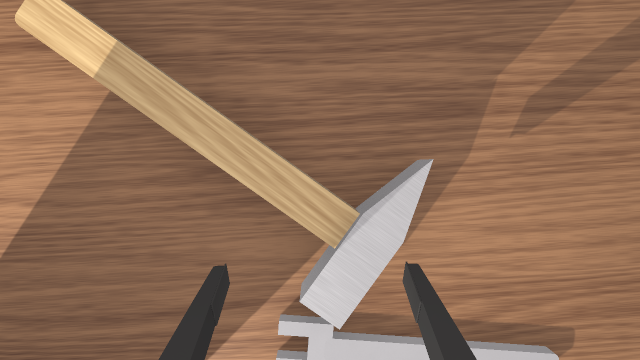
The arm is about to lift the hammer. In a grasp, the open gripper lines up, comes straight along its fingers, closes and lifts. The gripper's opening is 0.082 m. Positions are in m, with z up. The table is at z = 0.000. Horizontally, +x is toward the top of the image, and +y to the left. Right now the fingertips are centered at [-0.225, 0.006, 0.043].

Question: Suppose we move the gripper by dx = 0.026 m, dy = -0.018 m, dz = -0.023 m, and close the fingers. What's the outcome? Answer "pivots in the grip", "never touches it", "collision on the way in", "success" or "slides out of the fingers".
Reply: slides out of the fingers

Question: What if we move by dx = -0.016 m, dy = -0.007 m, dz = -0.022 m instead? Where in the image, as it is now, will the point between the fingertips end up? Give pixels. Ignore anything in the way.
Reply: [330, 288]
